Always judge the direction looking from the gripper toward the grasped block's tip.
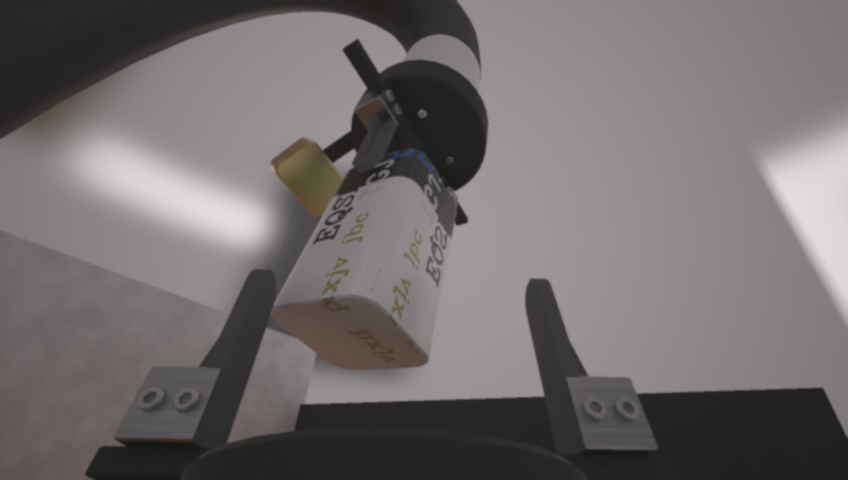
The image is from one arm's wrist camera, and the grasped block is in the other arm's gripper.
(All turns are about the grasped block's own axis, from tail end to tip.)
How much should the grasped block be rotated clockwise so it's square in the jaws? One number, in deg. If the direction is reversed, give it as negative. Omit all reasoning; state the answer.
3
